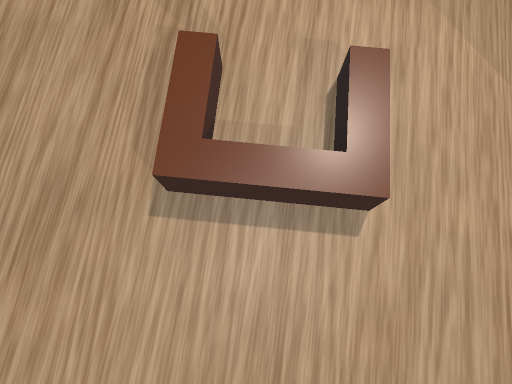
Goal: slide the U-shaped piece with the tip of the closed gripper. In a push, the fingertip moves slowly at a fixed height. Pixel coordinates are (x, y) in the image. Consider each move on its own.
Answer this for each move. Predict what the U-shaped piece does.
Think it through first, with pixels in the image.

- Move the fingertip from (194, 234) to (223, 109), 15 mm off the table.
Center of mass: (274, 137)
Looking along the push, its line passes 32 mm left of the center of mass.
Pushing on the left turns it clockwise.
Answer: It slides, and turns clockwise by about 30° (seen from above).

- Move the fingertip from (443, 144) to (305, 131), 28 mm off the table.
Center of mass: (274, 137)
The line of the push goes through the center of mass.
That leaves almost no lever to turn it.
Answer: It slides along with almost no turn.

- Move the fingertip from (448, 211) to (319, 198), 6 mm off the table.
Center of mass: (274, 137)
Looking along the push, its line passes 30 mm left of the center of mass.
Pushing on the left turns it clockwise.
Answer: It slides, and turns clockwise by about 10° (seen from above).

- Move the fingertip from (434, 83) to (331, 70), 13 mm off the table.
Center of mass: (274, 137)
Looking along the push, its line passes 50 mm right of the center of mass.
Pushing on the right turns it counterclockwise.
Answer: It slides, and turns counterclockwise by about 15° (seen from above).

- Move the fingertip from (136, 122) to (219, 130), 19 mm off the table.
Center of mass: (274, 137)
The line of the push goes through the center of mass.
That leaves almost no lever to turn it.
Answer: It slides along with almost no turn.

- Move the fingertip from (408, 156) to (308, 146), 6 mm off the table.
Center of mass: (274, 137)
Looking along the push, its line passes 1 mm right of the center of mass.
That leaves almost no lever to turn it.
Answer: It slides along with almost no turn.
